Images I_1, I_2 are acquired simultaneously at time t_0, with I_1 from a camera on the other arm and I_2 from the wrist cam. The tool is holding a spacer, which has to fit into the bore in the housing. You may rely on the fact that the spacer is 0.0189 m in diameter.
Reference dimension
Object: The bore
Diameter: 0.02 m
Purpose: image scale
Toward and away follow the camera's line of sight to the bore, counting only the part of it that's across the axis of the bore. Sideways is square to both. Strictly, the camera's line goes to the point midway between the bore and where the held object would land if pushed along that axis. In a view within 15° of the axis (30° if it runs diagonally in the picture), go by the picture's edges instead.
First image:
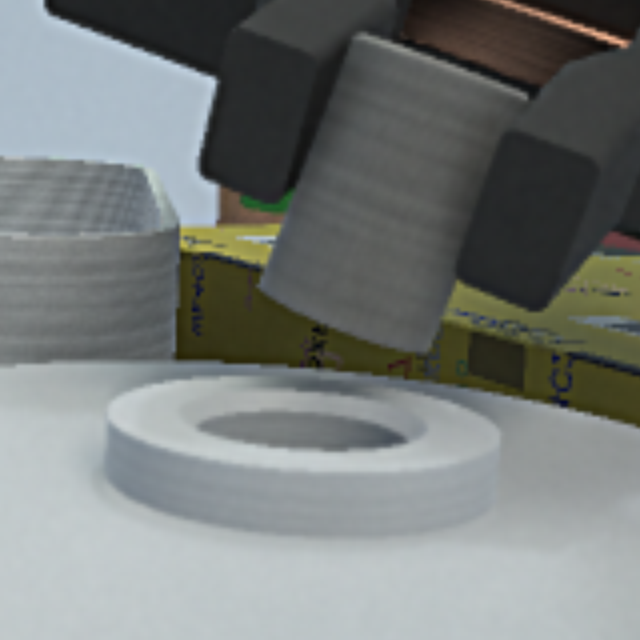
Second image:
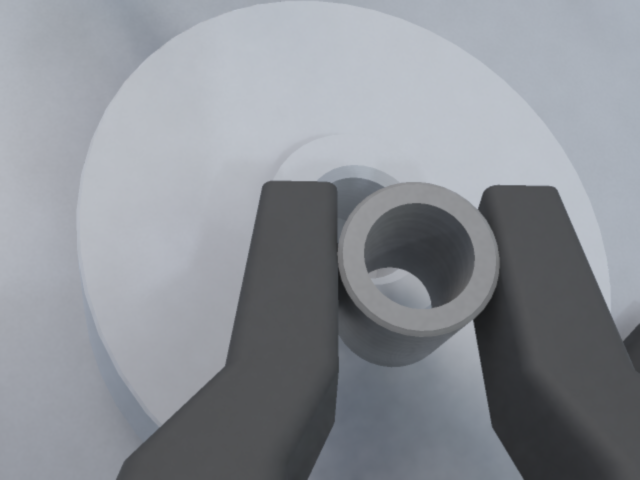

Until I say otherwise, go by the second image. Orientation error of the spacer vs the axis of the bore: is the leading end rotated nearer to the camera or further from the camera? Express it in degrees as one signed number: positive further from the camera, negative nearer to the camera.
16
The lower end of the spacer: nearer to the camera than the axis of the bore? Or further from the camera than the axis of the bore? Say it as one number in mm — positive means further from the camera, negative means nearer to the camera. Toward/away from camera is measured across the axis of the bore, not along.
-12
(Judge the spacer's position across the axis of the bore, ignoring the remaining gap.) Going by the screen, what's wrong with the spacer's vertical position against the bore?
It's low
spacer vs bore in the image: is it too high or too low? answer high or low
low
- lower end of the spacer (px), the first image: (343, 316)
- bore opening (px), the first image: (302, 418)
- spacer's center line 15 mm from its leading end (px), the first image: (396, 181)
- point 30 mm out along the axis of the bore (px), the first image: (321, 95)
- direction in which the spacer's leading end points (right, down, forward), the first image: [-0.34, 0.92, 0.18]
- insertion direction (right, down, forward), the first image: [-0.04, 0.98, 0.17]
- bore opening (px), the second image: (366, 222)
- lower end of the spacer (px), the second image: (390, 306)
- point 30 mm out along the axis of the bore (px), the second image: (447, 134)
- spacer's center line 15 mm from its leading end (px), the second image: (404, 282)
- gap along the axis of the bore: 7 mm
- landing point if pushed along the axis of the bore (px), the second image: (374, 318)
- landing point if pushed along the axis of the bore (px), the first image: (339, 382)
